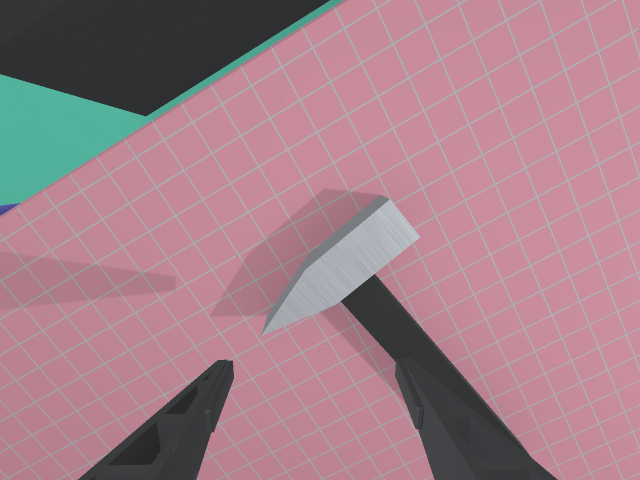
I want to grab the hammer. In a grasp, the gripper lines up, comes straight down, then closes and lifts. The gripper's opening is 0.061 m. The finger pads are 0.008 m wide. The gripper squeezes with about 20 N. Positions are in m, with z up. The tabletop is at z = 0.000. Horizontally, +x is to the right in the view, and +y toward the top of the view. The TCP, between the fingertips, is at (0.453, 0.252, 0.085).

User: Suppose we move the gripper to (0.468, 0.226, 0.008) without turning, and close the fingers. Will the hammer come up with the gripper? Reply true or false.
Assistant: false
